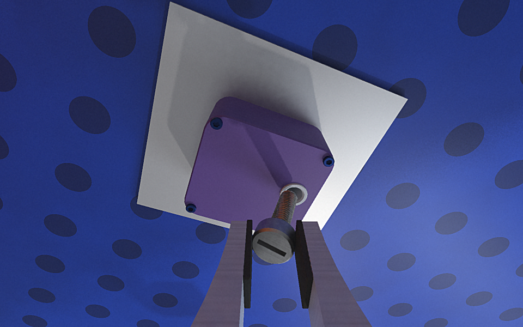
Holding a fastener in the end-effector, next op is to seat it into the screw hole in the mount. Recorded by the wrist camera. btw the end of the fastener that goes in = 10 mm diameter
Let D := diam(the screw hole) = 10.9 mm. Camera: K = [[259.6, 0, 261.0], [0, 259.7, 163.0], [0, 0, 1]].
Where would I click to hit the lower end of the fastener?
(288, 197)

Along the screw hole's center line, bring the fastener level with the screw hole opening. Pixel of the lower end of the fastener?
(288, 192)

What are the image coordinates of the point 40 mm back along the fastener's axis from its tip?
(273, 243)

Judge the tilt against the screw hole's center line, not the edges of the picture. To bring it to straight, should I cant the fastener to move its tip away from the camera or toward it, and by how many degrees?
Tip toward the camera, 10°

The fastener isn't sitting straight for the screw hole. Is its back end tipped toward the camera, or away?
Toward

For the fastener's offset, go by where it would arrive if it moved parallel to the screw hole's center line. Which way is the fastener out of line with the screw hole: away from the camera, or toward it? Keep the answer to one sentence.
It is out of line toward the camera.

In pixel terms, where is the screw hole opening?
(293, 195)

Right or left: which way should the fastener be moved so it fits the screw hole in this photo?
right

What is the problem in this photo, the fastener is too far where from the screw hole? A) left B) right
A

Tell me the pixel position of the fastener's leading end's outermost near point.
(287, 190)

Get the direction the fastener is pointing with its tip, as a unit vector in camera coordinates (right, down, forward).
[0.26, -0.38, 0.88]
